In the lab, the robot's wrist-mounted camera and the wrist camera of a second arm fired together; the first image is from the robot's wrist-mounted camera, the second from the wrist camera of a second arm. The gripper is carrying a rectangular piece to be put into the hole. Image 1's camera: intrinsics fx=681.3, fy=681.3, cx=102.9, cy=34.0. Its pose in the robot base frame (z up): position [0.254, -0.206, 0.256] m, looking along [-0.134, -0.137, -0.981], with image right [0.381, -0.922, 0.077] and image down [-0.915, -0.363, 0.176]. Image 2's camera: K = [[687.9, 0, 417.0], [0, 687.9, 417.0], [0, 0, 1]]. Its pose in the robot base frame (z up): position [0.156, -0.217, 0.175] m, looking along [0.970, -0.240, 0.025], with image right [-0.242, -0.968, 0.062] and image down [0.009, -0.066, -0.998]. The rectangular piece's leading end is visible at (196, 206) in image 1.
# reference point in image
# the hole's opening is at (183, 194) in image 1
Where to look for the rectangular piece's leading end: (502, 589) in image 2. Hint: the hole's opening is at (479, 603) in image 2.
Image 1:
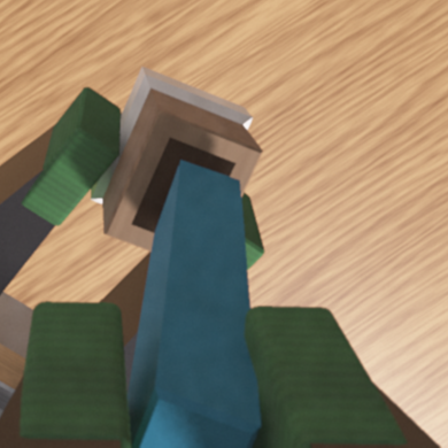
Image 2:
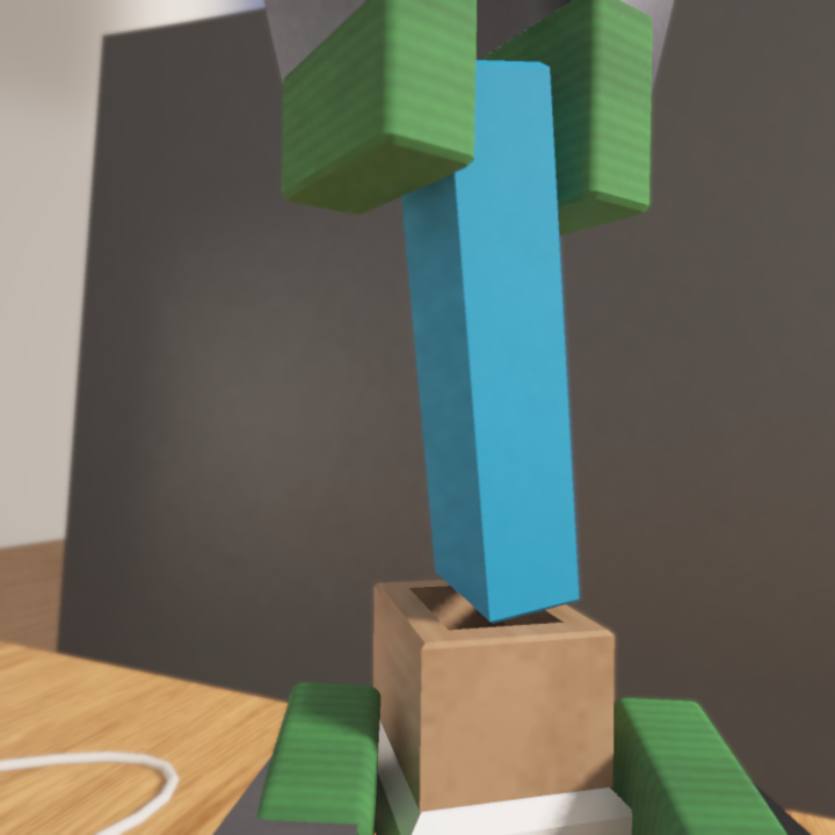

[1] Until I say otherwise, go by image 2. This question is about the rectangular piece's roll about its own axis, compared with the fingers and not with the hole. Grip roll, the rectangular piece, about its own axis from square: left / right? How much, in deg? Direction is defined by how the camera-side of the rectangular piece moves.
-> 14.7 deg left

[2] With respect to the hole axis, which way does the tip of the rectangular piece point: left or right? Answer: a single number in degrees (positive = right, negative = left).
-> 4.7

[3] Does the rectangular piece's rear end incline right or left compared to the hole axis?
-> Left

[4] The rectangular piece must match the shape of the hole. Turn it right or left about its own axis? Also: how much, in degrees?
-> 5.5 deg left

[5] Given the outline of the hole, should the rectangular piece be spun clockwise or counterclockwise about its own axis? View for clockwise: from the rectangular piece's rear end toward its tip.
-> Clockwise

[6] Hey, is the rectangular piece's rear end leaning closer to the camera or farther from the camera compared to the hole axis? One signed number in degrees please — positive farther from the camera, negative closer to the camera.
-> -9.8

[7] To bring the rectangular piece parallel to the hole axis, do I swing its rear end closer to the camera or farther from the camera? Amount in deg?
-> 9.8 deg farther

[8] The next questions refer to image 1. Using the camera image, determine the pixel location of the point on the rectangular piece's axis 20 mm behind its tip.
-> (192, 283)

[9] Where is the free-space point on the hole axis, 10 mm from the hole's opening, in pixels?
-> (192, 222)

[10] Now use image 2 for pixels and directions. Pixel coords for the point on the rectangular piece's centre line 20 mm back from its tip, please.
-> (488, 392)

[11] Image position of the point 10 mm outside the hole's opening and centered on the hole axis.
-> (480, 503)

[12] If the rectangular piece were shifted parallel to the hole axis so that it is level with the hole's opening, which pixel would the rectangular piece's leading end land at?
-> (502, 604)

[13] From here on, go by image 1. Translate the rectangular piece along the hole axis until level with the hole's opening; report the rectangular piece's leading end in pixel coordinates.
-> (194, 202)

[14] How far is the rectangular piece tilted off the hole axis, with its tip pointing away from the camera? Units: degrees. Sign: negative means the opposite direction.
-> -0.3
